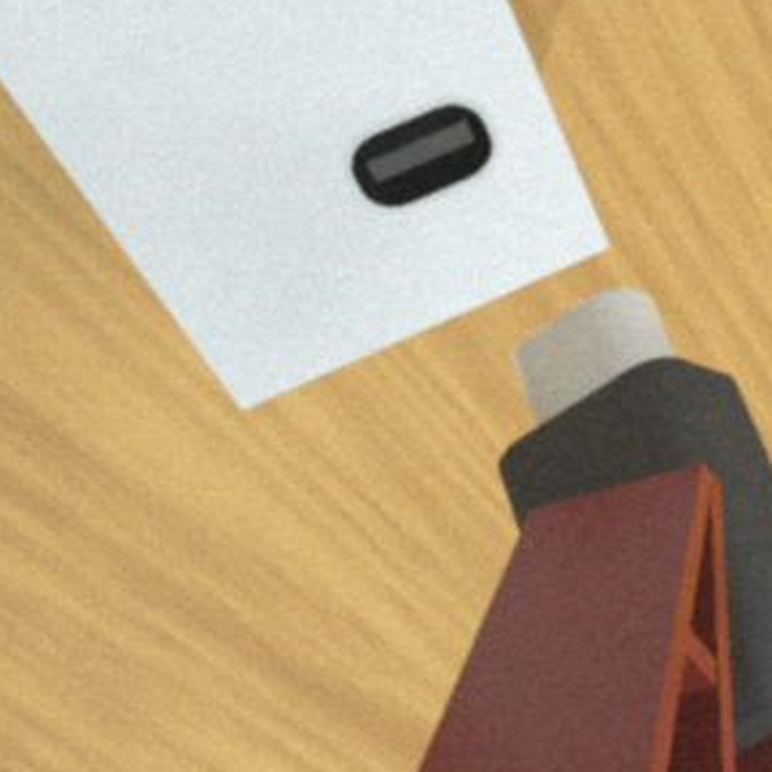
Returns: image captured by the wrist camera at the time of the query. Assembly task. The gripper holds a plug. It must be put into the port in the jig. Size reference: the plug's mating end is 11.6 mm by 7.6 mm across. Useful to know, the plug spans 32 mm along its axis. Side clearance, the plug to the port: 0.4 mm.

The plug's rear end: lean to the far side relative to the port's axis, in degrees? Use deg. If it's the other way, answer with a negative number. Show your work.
If it were straight, the plug would be seen about 43° from end-on
It's seen about 65° from end-on
Its rear end leans 65 - 43 = 22° to the far side, so its tip points to the near side
So: 22
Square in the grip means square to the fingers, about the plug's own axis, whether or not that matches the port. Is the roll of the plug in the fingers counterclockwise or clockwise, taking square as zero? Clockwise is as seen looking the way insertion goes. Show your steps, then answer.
Across its tip, its midline runs from x=524, y=364 to x=639, y=289
Square in the fingers, that would run from x=516, y=361 to x=647, y=294
So it's rolled about 13° counterclockwise
So: Counterclockwise
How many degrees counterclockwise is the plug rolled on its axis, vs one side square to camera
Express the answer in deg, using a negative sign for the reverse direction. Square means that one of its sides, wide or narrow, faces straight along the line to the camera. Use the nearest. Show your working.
Across its tip, its midline runs from x=524, y=364 to x=639, y=289
Square to the camera, that would run from x=510, y=355 to x=651, y=300
So it's rolled about 27° counterclockwise
So: 27
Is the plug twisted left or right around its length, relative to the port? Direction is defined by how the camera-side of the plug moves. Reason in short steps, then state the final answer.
Across its tip, its midline runs from x=524, y=364 to x=639, y=289
Matched to the port, that would run from x=511, y=356 to x=650, y=299
So it's rolled about 24° left
So: Left
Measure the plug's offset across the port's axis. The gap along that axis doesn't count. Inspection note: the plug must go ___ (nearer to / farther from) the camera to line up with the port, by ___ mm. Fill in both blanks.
Nearer to, 4.6 mm
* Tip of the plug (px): x=581, y=327
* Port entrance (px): x=422, y=156
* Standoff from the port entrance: 22.8 mm
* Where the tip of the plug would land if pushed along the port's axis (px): x=514, y=168
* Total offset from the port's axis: 8.5 mm
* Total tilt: 22°
